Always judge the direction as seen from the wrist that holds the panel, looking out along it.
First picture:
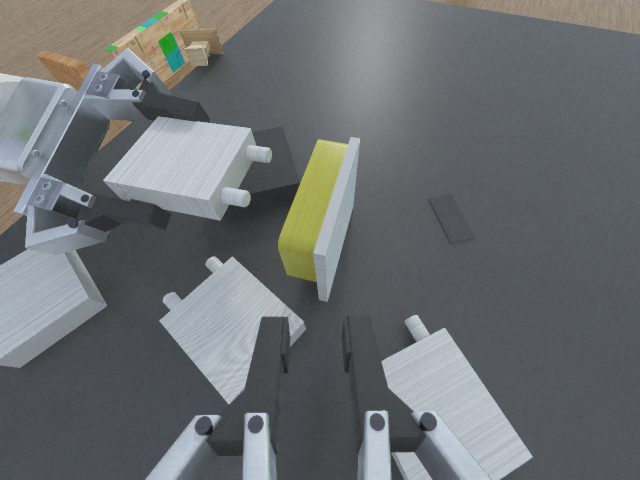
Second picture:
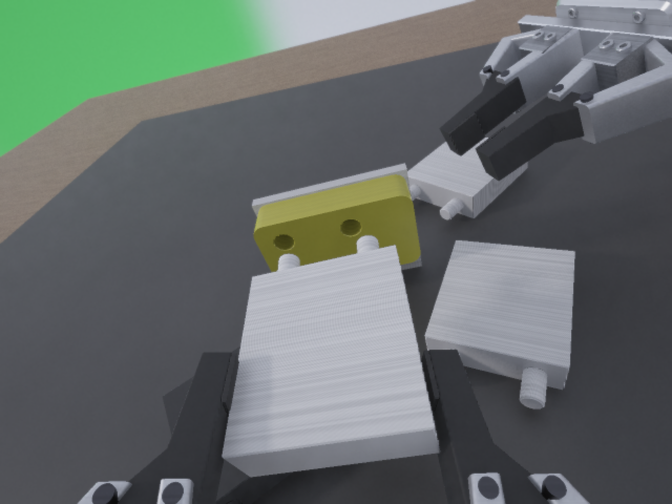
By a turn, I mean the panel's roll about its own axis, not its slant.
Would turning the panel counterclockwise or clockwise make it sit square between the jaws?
clockwise
